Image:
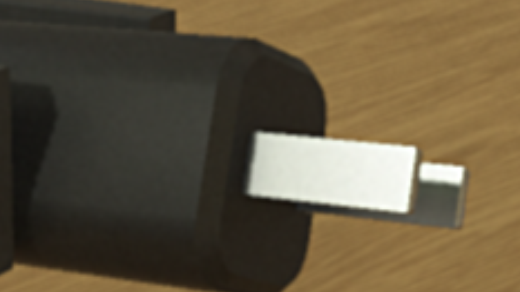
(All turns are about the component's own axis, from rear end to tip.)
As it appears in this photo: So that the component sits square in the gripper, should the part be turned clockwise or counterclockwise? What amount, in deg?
23° counterclockwise
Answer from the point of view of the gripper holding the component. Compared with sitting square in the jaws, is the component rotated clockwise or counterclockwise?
counterclockwise
